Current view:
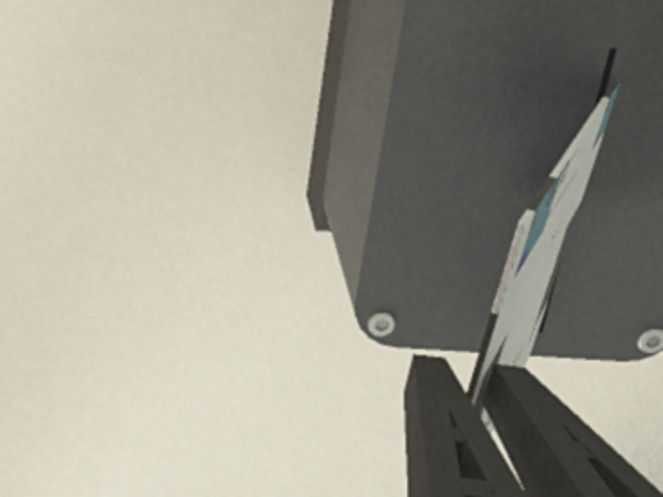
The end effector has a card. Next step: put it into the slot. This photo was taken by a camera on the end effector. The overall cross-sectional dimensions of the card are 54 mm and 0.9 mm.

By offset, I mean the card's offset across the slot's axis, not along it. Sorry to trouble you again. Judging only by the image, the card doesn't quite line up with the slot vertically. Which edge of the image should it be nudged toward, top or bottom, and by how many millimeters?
Top, 5.0 mm

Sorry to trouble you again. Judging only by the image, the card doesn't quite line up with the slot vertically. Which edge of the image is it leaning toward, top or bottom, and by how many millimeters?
Bottom, 5.0 mm

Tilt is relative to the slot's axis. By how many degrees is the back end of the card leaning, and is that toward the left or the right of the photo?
25°, toward the left.

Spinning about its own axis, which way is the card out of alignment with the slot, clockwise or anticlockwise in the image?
It's out clockwise.

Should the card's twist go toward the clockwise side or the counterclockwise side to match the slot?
counterclockwise

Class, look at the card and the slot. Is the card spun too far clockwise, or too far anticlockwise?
clockwise

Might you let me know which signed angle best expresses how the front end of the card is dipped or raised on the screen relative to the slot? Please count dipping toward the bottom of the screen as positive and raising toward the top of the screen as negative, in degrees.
+4°

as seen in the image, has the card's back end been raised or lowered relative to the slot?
it's been raised.

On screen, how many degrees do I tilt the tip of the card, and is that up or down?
4°, up
